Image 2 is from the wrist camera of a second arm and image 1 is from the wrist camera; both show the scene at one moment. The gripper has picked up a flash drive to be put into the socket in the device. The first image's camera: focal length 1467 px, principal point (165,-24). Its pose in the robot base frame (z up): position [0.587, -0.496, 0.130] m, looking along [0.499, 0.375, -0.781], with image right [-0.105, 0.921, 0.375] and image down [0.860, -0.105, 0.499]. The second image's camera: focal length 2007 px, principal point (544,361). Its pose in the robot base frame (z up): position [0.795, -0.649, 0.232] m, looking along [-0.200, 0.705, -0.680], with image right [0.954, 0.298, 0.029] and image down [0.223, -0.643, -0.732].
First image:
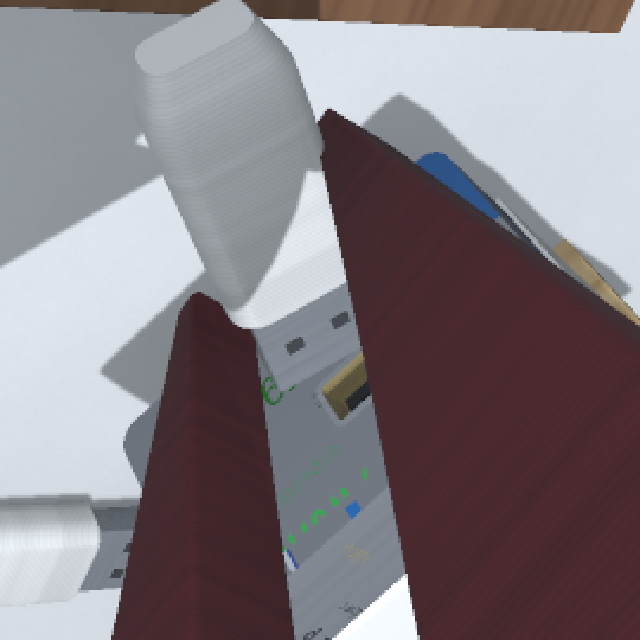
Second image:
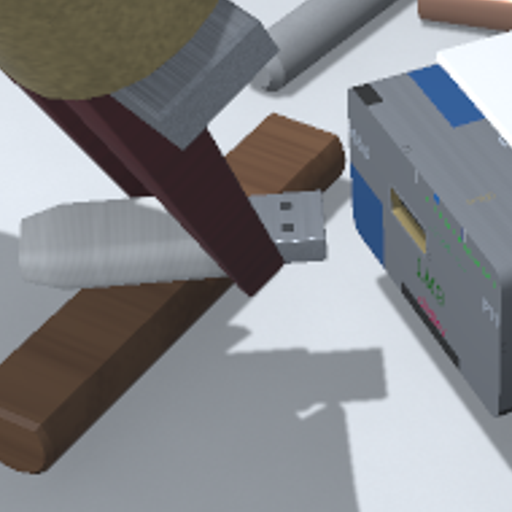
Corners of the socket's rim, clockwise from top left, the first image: (320,389), (400,317), (422,347), (340,421)
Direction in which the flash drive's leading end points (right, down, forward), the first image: [0.30, 0.75, 0.59]
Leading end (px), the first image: (321,351)
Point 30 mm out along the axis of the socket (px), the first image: (221,261)
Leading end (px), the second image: (325,224)
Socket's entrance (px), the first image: (370,369)
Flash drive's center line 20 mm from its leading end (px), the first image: (271,228)
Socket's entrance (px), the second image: (408,220)
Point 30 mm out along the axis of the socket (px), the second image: (230,275)
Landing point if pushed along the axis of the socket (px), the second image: (408,199)

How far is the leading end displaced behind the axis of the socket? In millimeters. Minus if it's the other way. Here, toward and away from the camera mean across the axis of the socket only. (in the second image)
-3.0

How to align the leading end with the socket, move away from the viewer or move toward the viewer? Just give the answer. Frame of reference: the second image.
Away

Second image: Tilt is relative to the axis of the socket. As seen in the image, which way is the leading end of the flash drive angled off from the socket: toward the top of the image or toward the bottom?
bottom

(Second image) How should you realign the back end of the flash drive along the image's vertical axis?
Tilt it down
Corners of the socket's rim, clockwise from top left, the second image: (390,185), (425,230), (425,255), (391,210)
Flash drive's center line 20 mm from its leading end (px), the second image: (194,235)

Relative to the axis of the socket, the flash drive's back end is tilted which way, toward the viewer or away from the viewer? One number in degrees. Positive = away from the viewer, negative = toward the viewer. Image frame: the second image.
17

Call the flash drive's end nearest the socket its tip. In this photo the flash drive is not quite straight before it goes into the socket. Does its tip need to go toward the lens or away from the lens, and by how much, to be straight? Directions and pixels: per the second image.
Away from the lens, 17°
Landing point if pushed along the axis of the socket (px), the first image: (388,398)

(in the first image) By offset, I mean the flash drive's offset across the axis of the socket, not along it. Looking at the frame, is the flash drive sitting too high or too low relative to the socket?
Too low
